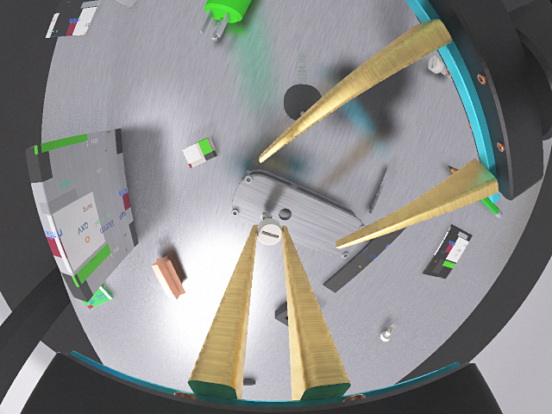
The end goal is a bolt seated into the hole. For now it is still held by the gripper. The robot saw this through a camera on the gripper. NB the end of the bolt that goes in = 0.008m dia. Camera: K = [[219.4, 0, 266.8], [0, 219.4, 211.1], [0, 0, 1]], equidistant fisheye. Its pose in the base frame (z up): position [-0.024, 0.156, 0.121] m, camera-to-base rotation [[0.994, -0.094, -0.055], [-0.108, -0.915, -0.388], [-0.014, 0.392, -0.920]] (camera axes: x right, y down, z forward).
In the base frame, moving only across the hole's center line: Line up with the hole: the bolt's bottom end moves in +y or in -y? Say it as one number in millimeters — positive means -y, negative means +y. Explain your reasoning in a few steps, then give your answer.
Move right ≈ 13.5 mm, along [1.00, -0.05, 0.00]
Move away from the camera ≈ 1.0 mm, along [-0.05, -1.00, 0.00]
y: 13.5 × -0.05 + 1.0 × -1.0 = -1.7 mm
=> 1.7

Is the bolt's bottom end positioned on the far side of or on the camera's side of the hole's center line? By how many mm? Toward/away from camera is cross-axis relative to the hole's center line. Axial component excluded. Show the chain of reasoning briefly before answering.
Tip at (266, 216), hole at (285, 214)
Gap along the axis ≈ 3.5 mm
Pushed straight in, it lands at (266, 214)
Its miss has a component of 1.3 px towards the camera
Scale that way ≈ 1.28 px/mm
Offset = 1.3 / 1.28 = 1.0 mm
=> 1.0 mm to the camera's side

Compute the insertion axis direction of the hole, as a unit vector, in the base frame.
[0.00, 0.00, -1.00]

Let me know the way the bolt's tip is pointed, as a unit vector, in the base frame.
[-0.11, -0.01, -0.99]

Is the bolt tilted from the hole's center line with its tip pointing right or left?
Left
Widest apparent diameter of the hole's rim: 13 px
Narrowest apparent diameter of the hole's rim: 12 px
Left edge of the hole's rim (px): (278, 214)
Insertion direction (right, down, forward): [0.01, -0.39, 0.92]
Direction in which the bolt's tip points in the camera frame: [-0.09, -0.37, 0.92]
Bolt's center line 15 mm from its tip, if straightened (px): (265, 225)
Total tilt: 6 degrees
